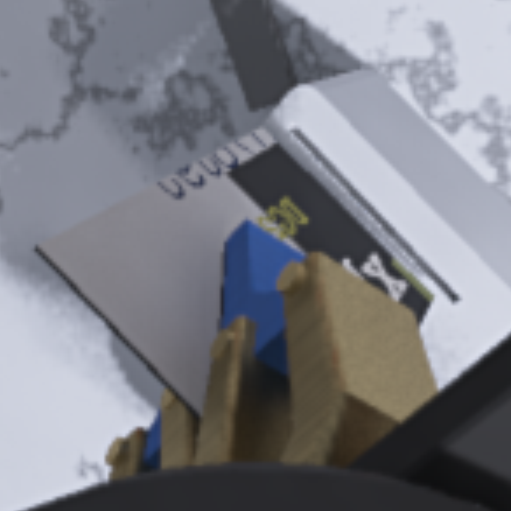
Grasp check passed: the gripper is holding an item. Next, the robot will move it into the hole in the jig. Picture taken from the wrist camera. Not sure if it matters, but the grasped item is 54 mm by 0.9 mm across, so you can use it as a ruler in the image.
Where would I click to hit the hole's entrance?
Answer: (371, 211)

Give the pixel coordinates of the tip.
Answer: (346, 211)

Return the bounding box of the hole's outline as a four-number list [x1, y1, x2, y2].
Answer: [288, 124, 458, 302]

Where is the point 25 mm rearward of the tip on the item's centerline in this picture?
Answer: (311, 246)

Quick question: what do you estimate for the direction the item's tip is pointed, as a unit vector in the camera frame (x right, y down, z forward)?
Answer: [0.37, -0.24, 0.90]

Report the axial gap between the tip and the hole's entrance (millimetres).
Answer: 8

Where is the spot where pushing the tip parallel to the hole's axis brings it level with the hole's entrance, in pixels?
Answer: (359, 203)

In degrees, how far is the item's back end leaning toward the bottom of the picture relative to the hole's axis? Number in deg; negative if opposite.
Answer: 1

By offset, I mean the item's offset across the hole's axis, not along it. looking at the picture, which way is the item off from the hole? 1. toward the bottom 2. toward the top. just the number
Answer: 2

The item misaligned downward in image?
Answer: No

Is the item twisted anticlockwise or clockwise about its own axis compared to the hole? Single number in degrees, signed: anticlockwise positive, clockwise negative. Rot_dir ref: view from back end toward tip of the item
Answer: -1

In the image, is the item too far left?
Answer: Yes

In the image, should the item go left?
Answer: No

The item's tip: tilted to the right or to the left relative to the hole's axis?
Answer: left

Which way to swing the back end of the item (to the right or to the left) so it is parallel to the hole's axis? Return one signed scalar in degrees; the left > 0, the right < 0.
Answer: 7

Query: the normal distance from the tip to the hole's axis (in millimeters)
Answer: 3
